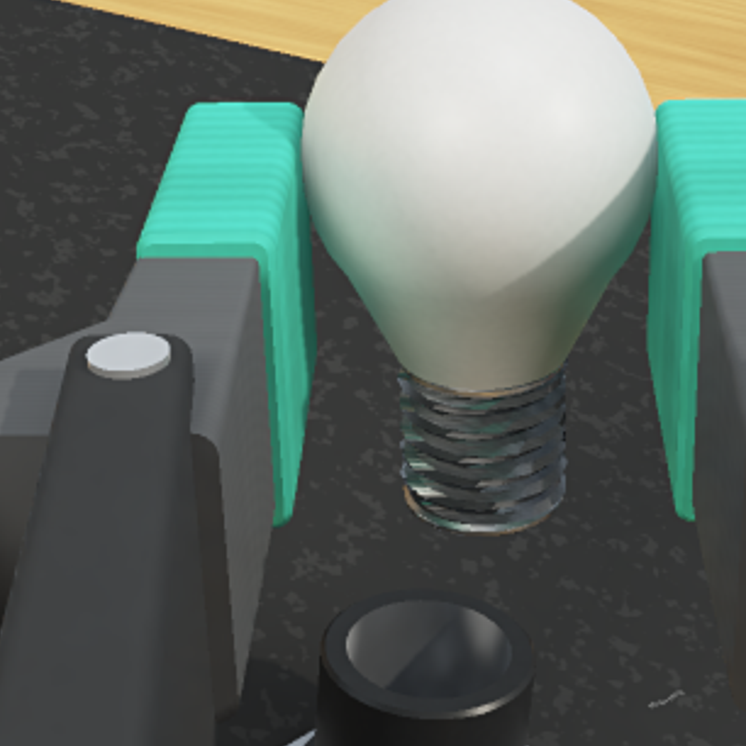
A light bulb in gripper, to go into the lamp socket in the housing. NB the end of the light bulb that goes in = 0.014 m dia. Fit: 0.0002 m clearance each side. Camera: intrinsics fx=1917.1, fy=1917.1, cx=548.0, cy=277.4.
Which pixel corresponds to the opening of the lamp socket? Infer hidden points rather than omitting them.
(429, 647)
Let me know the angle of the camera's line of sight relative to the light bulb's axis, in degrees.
58°
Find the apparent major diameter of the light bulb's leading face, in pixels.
159 px
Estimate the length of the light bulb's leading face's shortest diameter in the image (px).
85 px
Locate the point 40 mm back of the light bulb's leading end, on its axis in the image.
(479, 41)
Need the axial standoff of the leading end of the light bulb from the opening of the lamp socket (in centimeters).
1.59 cm
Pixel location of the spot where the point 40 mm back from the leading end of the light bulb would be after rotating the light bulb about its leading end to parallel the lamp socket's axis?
(531, 40)
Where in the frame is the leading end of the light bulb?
(484, 495)
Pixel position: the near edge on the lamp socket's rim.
(423, 698)
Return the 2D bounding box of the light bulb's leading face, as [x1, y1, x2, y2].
[404, 453, 563, 539]
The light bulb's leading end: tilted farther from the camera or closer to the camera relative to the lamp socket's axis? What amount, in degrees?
Farther, 1°
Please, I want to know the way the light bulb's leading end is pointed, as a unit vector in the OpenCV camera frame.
[-0.01, 0.90, 0.44]
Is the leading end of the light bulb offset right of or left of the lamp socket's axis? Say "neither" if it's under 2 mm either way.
Right
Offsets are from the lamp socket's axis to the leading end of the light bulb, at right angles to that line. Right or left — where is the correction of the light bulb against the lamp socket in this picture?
Left
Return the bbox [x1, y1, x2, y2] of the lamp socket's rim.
[347, 600, 511, 698]
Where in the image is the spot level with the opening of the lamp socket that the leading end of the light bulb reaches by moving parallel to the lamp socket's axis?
(468, 650)
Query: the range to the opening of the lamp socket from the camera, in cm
17.1 cm
